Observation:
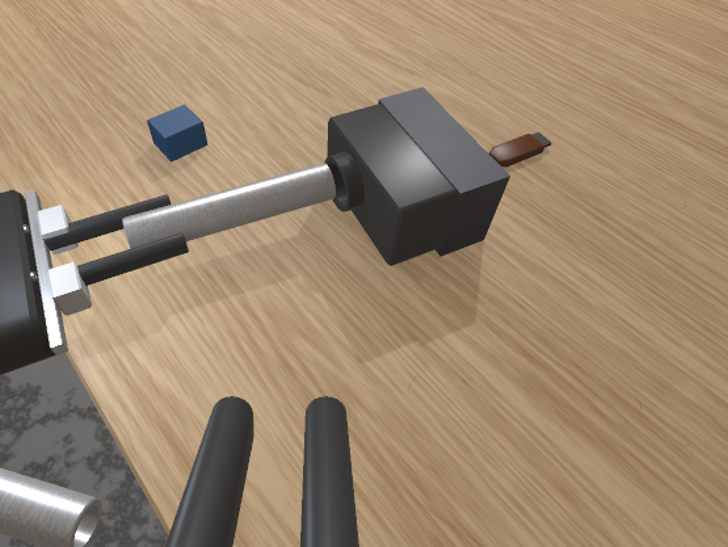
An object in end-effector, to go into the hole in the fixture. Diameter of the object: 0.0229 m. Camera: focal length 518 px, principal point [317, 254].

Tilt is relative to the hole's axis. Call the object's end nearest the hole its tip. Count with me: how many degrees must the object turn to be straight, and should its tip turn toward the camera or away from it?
2.4 degrees, away from the camera.
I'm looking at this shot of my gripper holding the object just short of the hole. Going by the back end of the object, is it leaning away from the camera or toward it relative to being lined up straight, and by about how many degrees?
Away from the camera, 2.4°
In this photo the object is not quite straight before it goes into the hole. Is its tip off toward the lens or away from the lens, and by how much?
Toward the lens, 2.4°
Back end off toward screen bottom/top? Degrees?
Toward screen top, 1.7°
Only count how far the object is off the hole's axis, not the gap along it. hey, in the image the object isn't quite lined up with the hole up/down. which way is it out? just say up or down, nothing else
up
